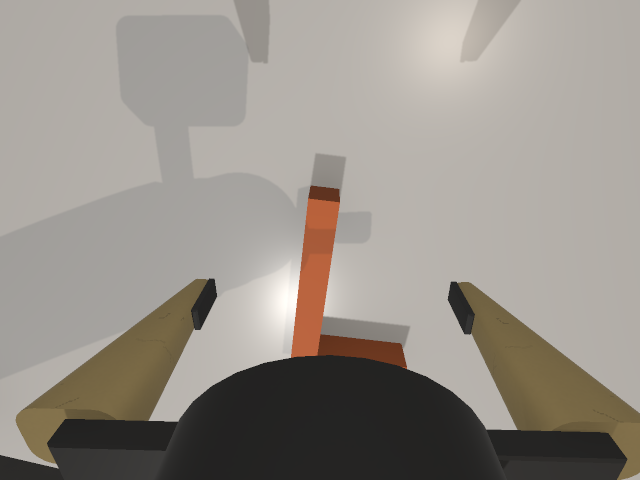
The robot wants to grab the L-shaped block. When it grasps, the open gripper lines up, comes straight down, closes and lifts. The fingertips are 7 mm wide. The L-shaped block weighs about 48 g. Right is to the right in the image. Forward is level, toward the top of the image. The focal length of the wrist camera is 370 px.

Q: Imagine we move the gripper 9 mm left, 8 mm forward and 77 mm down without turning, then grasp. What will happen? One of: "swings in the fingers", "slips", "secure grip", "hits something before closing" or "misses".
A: secure grip
